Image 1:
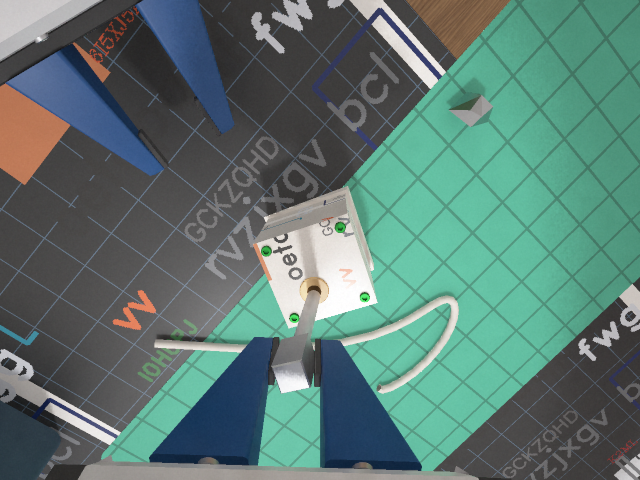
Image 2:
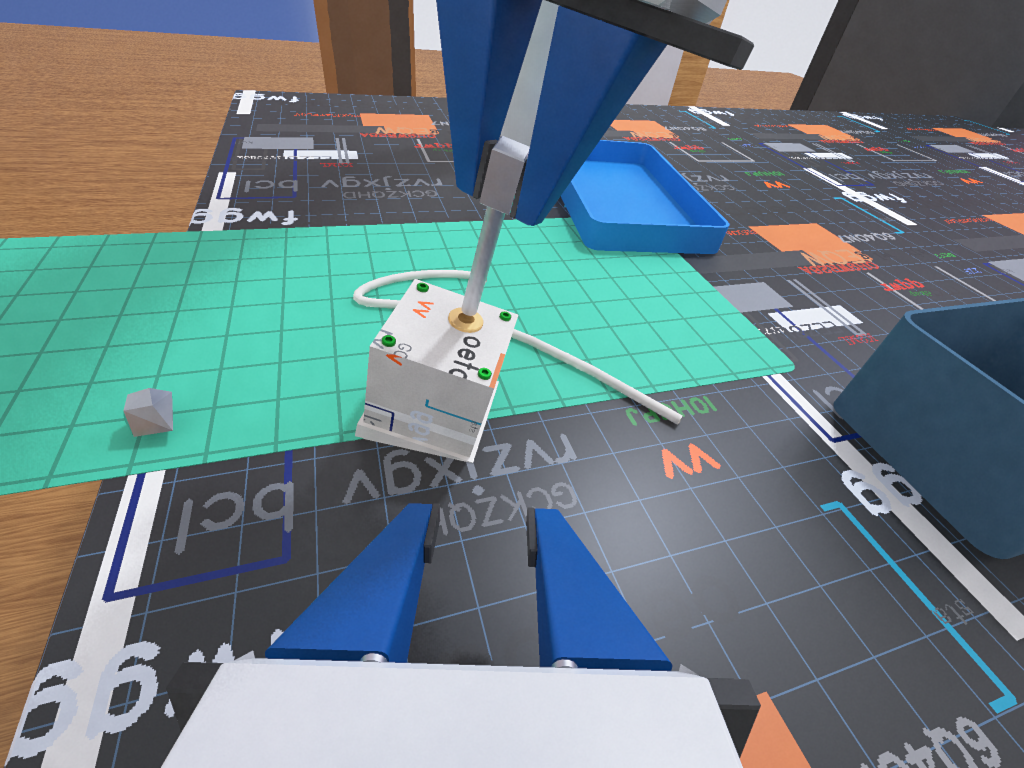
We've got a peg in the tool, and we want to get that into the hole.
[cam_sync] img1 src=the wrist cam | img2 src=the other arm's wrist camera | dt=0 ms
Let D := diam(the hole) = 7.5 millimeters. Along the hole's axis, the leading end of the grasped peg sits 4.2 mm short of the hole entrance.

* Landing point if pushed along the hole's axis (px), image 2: [467, 317]
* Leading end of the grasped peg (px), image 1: [313, 296]
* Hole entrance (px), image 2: [466, 318]
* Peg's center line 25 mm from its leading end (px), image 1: [307, 317]

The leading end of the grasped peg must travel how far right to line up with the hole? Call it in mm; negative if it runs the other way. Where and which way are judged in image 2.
-0.3

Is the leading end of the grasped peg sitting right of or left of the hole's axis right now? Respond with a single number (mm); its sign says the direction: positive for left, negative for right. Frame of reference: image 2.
-0.3
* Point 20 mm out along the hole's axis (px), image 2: [476, 280]

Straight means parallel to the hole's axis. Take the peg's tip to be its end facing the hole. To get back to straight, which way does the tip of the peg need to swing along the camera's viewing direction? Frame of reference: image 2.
Toward the camera

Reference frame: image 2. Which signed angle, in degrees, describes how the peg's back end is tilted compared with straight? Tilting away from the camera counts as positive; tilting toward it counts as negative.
-6°
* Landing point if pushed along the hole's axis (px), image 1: [314, 292]
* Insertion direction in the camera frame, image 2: [-0.26, 0.68, 0.69]
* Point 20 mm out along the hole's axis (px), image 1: [311, 310]

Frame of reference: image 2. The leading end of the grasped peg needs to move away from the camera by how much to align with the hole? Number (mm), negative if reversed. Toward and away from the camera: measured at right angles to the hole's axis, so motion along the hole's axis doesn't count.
-0.6
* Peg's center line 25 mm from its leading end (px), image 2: [481, 264]
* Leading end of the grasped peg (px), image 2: [469, 310]
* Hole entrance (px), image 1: [314, 291]

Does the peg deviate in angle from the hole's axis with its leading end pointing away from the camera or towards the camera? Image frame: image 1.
Away
